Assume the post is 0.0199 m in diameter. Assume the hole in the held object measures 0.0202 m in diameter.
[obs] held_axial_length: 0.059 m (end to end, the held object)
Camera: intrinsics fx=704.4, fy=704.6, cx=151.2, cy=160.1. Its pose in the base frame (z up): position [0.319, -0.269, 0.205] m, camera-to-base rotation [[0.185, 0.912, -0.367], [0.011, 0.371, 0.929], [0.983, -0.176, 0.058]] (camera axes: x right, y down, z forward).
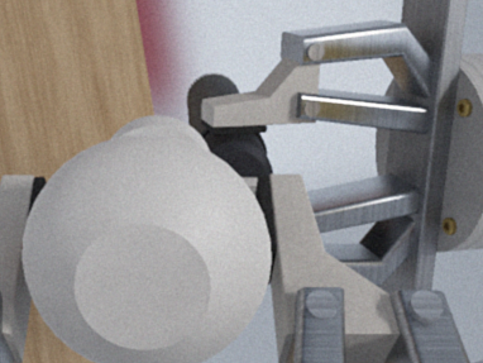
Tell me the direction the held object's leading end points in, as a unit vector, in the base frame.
[-0.58, 0.80, 0.14]

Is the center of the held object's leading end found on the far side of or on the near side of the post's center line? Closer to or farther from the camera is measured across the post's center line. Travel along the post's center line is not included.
near side

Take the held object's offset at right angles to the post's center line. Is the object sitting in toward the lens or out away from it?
in

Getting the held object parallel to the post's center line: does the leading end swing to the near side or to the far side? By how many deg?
0 degrees

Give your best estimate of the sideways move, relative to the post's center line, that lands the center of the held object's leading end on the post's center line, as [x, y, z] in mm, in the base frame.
[12.8, 6.5, 17.5]

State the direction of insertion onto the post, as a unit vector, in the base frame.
[-0.59, 0.80, 0.14]

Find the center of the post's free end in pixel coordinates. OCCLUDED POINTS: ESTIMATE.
(235, 180)

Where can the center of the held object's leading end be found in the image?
(157, 169)

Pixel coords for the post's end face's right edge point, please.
(266, 176)

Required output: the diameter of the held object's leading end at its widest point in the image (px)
111 px

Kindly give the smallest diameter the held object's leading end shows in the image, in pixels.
106 px

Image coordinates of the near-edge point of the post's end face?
(232, 150)

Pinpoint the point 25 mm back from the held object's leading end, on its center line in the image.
(152, 207)

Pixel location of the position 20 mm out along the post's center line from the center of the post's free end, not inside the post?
(243, 205)

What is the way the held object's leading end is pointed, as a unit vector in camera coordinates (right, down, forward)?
[0.04, -0.26, 0.96]

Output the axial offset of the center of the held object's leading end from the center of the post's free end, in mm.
29.6 mm

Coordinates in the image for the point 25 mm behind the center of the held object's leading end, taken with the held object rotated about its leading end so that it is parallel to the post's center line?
(153, 208)

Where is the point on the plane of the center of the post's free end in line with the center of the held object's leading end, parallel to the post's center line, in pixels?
(160, 137)
